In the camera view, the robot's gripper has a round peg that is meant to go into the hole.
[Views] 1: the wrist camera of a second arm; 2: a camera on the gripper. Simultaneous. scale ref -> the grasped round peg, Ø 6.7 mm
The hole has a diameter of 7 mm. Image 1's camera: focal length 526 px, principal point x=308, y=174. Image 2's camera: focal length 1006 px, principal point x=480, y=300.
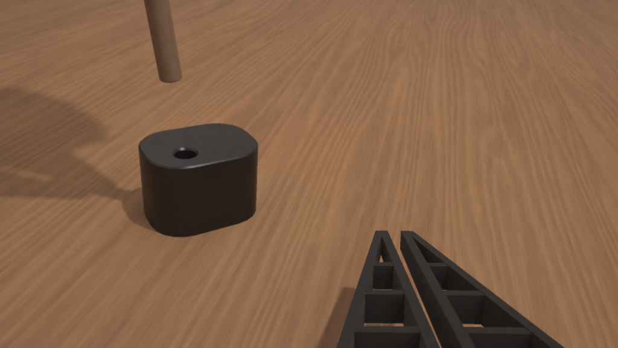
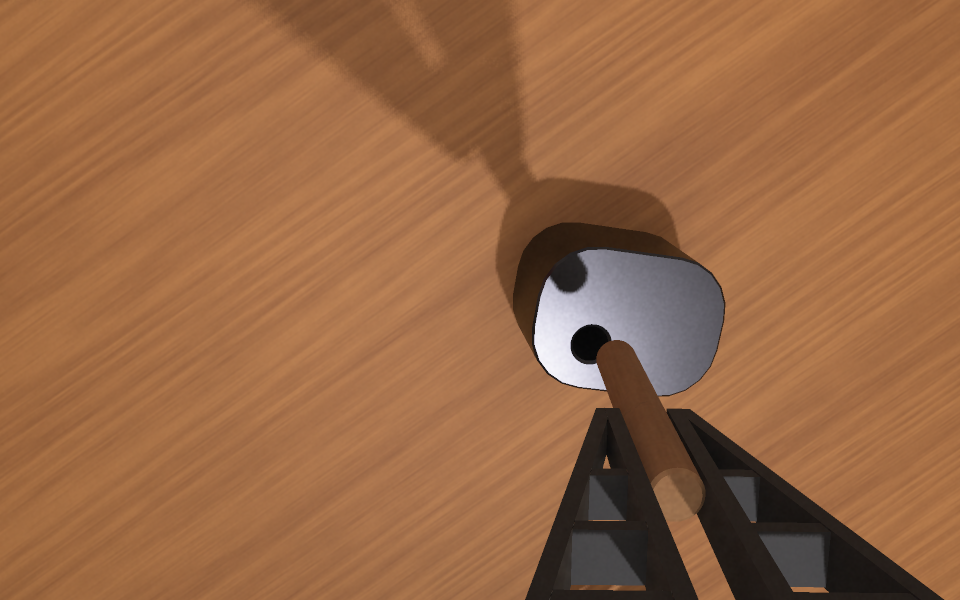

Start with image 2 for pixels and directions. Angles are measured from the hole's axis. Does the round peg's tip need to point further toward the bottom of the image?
No
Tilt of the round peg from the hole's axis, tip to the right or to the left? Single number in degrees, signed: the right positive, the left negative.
7
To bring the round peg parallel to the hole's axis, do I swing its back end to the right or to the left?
Right
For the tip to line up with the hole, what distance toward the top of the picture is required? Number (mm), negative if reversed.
-5
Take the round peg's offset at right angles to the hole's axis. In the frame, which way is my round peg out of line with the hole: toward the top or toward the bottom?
top
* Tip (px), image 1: x=171, y=79
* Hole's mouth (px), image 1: x=185, y=153
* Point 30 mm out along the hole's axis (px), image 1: x=181, y=60
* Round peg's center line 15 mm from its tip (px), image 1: x=161, y=29
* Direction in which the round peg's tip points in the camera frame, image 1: [0.04, 0.85, 0.53]
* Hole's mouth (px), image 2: x=591, y=344
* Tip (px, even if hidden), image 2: x=615, y=358
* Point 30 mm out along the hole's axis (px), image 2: x=631, y=399
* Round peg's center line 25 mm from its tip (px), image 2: x=637, y=406
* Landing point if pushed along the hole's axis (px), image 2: x=586, y=320
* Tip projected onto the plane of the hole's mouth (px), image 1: x=174, y=148
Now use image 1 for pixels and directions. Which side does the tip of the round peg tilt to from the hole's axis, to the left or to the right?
Right
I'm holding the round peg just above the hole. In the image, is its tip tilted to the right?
Yes
